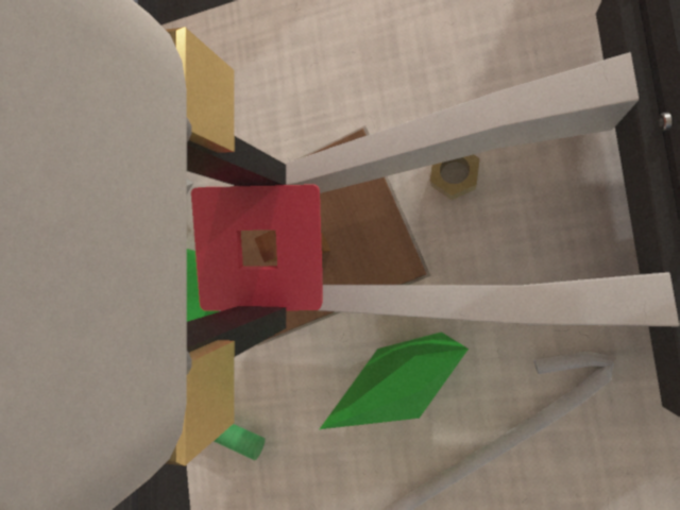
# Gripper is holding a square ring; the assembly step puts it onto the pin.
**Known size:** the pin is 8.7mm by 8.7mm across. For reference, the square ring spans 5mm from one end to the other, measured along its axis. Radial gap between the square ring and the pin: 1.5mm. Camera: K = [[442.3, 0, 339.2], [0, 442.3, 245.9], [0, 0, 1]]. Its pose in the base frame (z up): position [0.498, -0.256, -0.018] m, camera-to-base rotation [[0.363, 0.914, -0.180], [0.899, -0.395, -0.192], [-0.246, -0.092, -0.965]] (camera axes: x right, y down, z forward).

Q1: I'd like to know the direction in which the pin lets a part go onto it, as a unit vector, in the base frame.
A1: [-0.10, 0.00, -0.99]

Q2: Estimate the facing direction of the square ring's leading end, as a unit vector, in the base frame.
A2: [-0.31, -0.07, -0.95]

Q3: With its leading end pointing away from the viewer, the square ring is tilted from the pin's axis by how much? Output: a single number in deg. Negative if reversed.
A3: 9

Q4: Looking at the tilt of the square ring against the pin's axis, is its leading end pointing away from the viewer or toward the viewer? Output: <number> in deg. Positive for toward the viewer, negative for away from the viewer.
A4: -9

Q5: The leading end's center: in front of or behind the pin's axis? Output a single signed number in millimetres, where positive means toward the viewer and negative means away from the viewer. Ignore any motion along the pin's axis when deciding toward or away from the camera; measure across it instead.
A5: 0.3

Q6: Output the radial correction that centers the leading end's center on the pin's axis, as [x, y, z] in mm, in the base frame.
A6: [-0.7, 0.0, 0.1]

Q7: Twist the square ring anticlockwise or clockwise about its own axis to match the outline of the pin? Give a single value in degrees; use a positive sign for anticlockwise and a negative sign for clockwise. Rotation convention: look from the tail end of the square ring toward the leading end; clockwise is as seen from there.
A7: 23

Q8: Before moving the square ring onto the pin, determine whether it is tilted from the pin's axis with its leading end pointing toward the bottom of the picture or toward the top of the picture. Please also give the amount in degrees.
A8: up, 10 degrees

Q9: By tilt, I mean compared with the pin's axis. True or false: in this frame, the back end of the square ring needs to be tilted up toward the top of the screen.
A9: True
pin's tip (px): (270, 245)
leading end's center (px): (260, 247)
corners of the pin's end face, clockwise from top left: (254, 238), (277, 227), (287, 252), (264, 262)
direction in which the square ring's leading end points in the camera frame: [0.06, -0.17, 0.98]
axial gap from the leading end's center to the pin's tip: 9.1 mm
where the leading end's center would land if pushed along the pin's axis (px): (271, 247)
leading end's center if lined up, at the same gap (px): (259, 245)
